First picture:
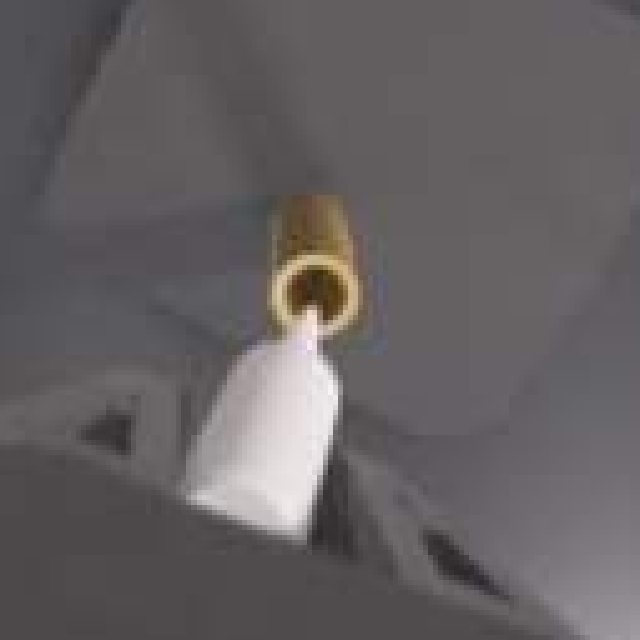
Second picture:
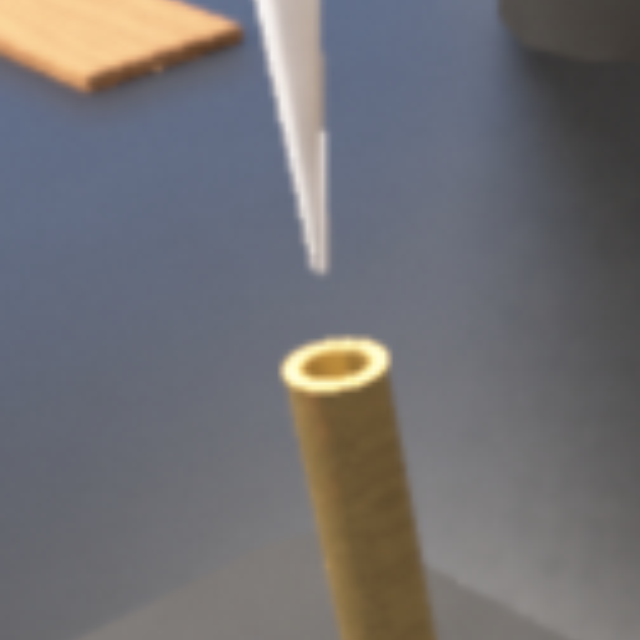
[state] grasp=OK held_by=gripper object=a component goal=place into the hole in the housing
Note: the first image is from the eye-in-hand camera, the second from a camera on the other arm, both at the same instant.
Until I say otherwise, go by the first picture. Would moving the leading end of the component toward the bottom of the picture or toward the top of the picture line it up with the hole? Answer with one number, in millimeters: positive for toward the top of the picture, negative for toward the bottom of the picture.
-0.8
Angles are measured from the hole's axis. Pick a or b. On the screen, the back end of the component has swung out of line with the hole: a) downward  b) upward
b
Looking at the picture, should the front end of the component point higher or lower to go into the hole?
higher
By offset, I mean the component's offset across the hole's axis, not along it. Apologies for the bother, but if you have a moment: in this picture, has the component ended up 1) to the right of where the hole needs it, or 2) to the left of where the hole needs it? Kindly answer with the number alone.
2
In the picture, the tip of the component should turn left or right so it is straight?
left
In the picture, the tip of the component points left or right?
right
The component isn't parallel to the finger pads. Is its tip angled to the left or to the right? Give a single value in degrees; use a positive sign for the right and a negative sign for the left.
6.2
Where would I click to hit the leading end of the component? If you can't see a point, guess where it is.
[310, 312]
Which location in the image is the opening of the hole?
[315, 295]
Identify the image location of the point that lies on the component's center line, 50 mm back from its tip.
[267, 433]
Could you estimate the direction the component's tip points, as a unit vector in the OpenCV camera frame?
[0.17, -0.28, 0.95]
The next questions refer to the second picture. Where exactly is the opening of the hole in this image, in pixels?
[335, 364]
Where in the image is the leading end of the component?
[321, 268]
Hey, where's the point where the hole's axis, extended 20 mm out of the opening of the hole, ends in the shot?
[298, 175]
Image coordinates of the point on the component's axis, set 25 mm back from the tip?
[291, 18]
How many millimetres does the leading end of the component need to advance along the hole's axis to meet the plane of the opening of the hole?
10.9 mm
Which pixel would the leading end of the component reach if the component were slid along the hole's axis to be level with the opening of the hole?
[340, 368]
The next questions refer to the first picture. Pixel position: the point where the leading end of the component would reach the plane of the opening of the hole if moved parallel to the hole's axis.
[308, 289]
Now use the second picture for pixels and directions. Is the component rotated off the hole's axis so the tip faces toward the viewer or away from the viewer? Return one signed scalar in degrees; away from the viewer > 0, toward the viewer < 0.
4.8
